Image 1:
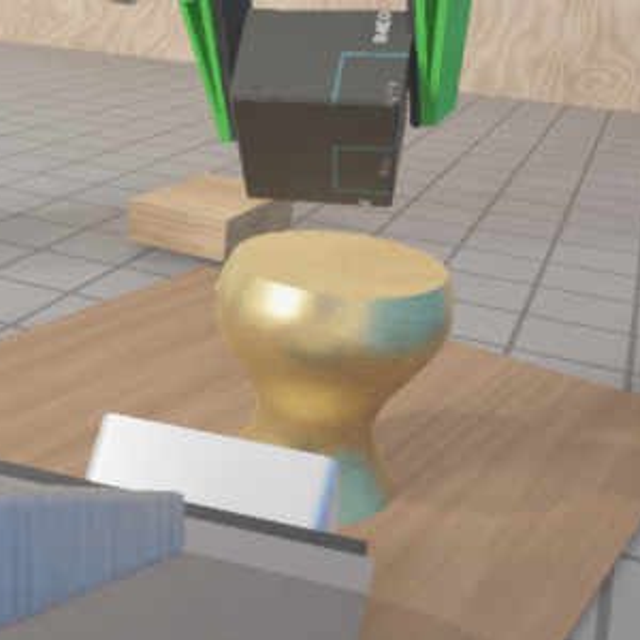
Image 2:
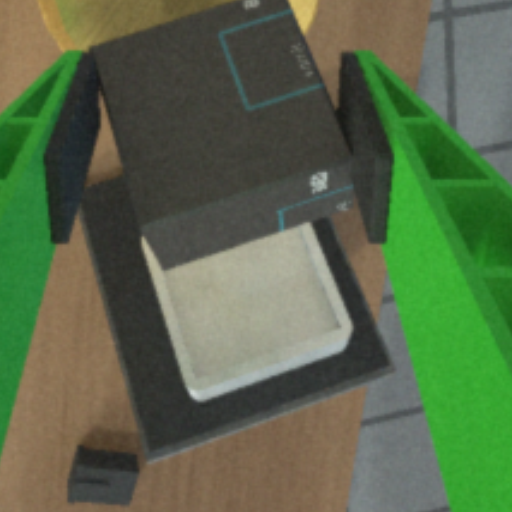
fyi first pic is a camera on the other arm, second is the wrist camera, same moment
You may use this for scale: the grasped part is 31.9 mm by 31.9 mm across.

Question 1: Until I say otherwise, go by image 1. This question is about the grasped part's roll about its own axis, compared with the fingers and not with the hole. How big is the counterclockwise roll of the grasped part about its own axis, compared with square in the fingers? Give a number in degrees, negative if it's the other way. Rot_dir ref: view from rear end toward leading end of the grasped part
18
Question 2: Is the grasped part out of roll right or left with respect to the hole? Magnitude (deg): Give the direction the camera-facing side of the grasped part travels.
Left, 1°
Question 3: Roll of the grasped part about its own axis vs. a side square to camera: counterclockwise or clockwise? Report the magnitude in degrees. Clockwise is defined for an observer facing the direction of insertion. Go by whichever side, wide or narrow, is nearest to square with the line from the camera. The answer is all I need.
Clockwise, 9°
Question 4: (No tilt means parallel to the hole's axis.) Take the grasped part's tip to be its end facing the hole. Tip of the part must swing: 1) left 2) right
1
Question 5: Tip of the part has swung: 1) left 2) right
2
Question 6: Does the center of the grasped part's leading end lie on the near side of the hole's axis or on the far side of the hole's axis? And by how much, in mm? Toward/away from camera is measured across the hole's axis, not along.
Far side, 2 mm
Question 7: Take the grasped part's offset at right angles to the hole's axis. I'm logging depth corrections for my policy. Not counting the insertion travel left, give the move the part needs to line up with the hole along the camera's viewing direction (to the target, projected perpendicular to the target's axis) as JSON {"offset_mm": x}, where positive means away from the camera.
{"offset_mm": -2}
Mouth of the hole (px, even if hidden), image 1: (229, 472)
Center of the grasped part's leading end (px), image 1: (314, 157)
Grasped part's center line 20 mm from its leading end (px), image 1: (331, 73)
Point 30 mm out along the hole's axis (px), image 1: (268, 326)
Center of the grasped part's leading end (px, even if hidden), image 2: (228, 154)
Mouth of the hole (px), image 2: (243, 282)
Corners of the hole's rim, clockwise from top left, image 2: (151, 239), (287, 194), (341, 328), (196, 379)
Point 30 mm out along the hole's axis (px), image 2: (240, 241)
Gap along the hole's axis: 69 mm
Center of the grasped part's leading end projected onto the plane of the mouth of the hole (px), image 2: (239, 273)
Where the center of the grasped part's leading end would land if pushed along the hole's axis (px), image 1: (229, 475)
